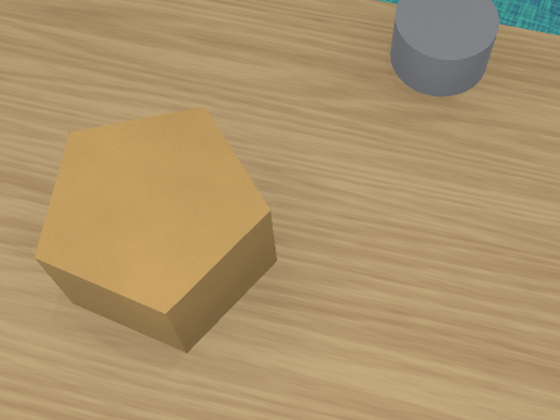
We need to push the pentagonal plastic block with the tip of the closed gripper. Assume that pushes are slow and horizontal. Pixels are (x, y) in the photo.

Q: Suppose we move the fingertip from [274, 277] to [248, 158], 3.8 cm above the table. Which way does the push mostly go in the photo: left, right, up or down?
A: up

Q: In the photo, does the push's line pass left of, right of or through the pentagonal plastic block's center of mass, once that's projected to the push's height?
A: Right of it

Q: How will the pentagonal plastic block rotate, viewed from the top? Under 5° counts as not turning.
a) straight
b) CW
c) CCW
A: c
